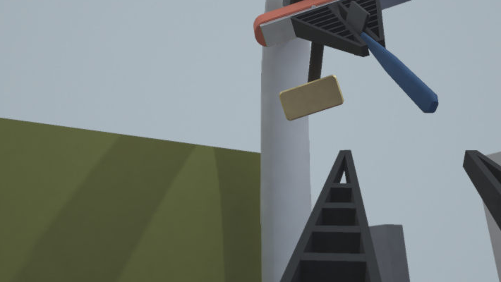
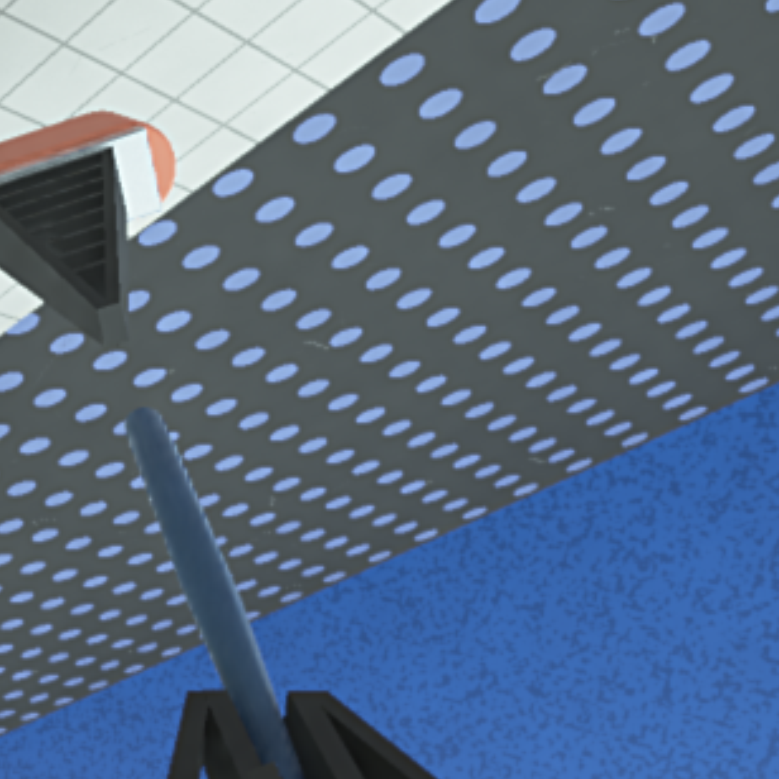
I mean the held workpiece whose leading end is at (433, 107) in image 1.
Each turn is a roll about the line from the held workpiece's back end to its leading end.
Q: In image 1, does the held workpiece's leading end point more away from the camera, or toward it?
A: toward

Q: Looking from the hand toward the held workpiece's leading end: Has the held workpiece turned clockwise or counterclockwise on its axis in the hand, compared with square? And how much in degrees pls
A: 28.6° counterclockwise

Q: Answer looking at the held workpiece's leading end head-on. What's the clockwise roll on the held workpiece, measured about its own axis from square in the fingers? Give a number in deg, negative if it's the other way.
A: 28.6

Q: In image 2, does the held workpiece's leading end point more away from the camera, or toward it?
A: away
